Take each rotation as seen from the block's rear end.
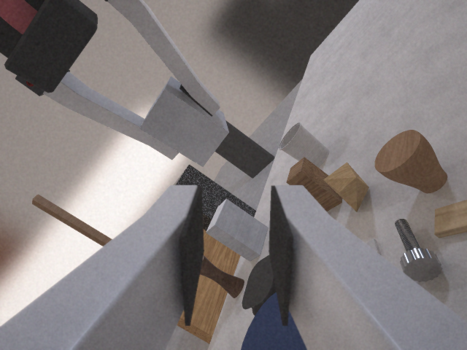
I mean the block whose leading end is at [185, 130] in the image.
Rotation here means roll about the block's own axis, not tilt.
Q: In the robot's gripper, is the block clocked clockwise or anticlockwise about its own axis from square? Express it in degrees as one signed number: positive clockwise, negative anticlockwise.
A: 7
